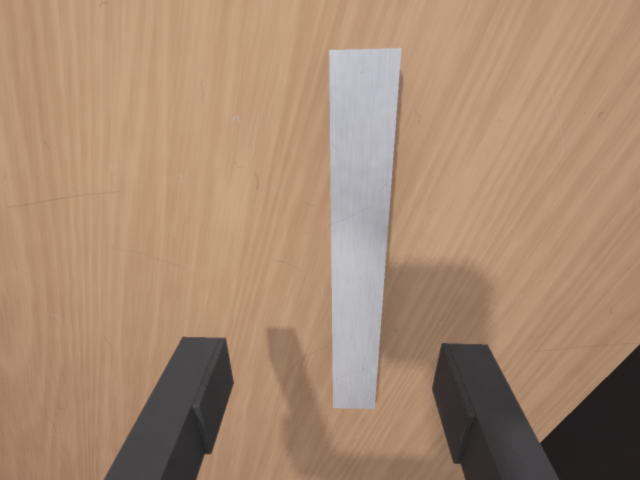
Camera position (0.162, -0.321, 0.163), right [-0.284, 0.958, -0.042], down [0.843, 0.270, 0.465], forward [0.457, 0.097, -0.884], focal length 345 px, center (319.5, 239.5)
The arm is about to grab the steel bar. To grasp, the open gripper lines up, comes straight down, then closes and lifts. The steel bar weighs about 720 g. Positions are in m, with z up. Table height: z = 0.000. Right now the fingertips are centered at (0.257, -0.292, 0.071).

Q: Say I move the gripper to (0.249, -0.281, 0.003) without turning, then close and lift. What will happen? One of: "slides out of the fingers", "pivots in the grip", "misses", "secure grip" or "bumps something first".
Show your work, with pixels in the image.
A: Open fingertips: (287, 258) and (429, 260)
Their height above the table: 0.003 m
Way in: clear.
The fingers overlap it by 0.015 m from their tips.
Width at the pads: 0.026 m
Once gripped, the pads press on it head-on.
Weight: about 720 g
Center of mass: (356, 267), 0.001 m horizontally from the middle of where it's gripped
The pads can hold that.
Answer: secure grip

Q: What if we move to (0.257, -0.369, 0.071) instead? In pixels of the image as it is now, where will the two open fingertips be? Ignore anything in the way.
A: (16, 309) and (229, 314)

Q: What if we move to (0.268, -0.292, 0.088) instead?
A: (211, 422) and (434, 430)

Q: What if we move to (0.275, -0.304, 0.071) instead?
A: (194, 385) and (388, 391)

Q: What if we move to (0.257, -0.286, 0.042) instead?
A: (261, 314) and (432, 318)
